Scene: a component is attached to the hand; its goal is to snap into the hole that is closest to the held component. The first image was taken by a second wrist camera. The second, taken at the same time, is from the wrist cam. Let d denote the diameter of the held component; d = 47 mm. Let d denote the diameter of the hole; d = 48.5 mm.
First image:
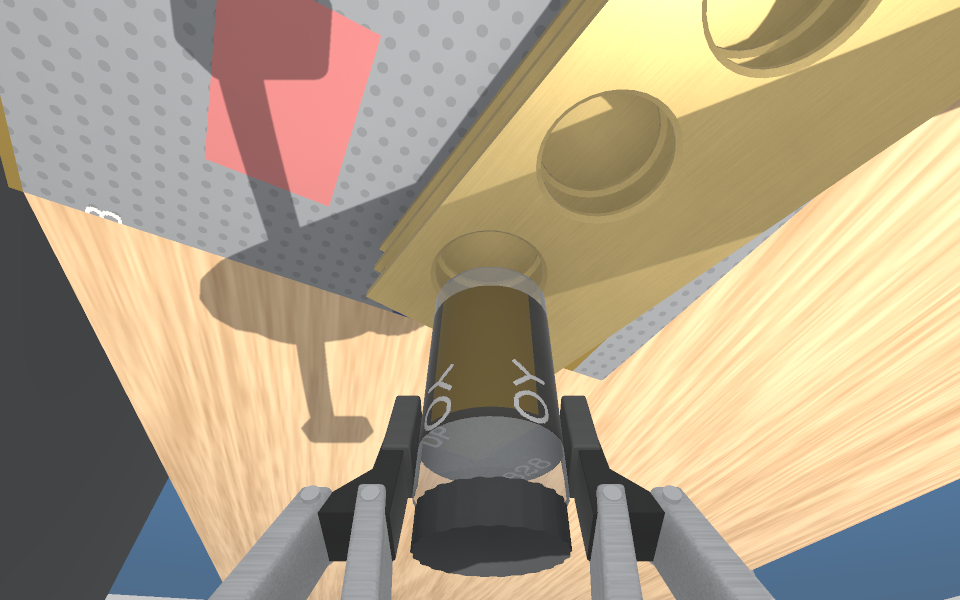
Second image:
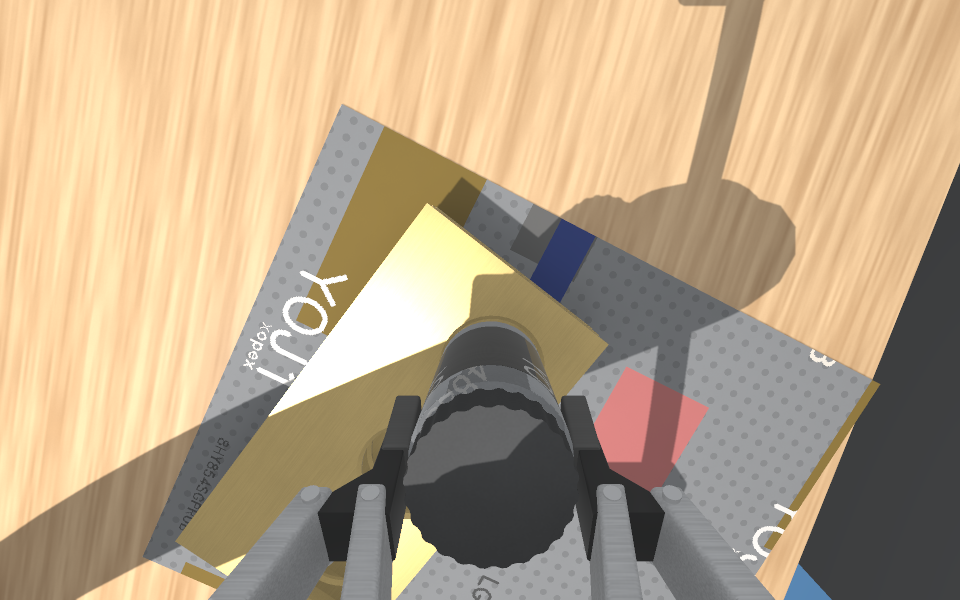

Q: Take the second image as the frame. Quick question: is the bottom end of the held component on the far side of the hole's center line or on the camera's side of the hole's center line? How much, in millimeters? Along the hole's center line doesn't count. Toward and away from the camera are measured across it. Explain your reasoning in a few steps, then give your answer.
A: The second image: leading end at (490, 369), hole at (491, 367)
The first image: leading end at (490, 305), hole at (489, 277)
Let g be the gap along the axis, d the offset away from the second image's camera, and s the offset to the right in the second image
s ≈ -0.7 mm
In the second image it looks 1.1 mm out along the axis: 0.3 g + 0.95 d = 1.1
In the first image it looks 11.7 mm out along the axis: 0.67 g - 0.74 d + 0.01 s = 11.7
Solving: g = 13.9 mm, d = -3.2 mm
So: camera's side, 3.2 mm

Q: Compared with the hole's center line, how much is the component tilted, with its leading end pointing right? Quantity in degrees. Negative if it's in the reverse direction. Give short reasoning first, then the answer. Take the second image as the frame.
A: Leading end at (490, 369)
50 mm back along its center line: (490, 413)
If it were straight, that would be at (490, 413)
The difference has a component of 0.0 px left
At about 2.81 px/mm, that's 0.0 / 2.81 = 0.0 mm
Its tail end leans asin(0.0 / 50) = 0° that way
So: 0
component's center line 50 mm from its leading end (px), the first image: (490, 405)
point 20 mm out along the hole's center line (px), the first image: (489, 309)
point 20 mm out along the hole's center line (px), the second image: (492, 380)
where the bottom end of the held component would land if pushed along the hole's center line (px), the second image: (490, 361)
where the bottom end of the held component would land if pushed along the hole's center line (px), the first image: (490, 283)

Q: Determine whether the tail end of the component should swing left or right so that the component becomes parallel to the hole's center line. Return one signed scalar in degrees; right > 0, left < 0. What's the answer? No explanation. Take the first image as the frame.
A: 0
